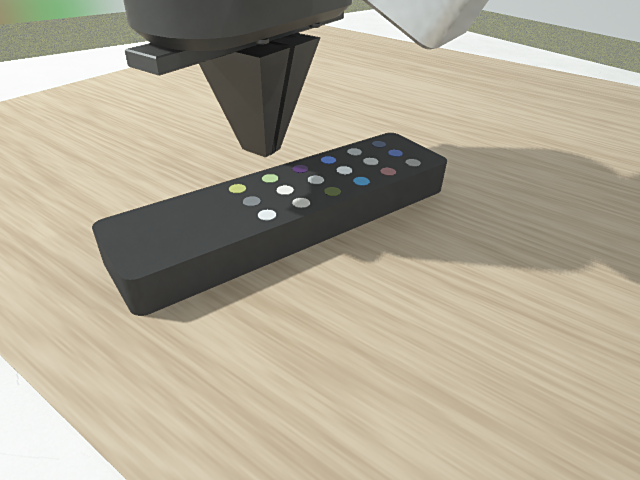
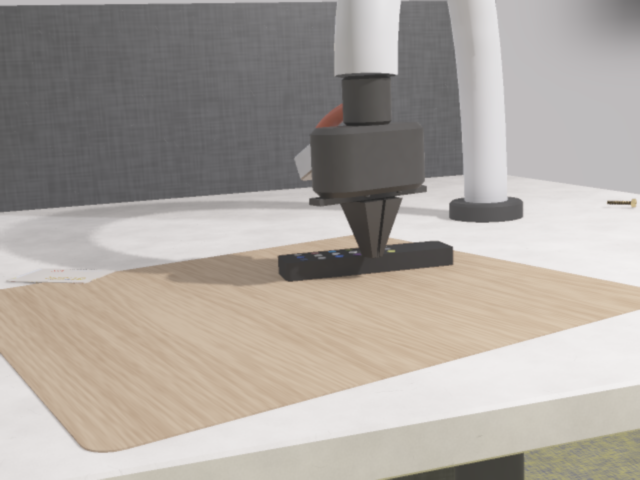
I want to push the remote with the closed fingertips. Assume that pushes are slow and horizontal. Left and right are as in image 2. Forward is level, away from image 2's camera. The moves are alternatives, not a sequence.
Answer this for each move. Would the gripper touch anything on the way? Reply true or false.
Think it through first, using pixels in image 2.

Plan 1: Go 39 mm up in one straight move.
Path of the gripper's tip: [372, 256] to [370, 211]
Height above the table: 18 mm to 57 mm
Nothing is in the way.
Answer: false

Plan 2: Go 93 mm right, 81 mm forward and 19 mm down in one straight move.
Path of the gripper's tip: [372, 256] to [465, 255]
Height above the table: 18 mm to -1 mm
After 15 mm, a finger hits the remote at [383, 254].
Answer: true
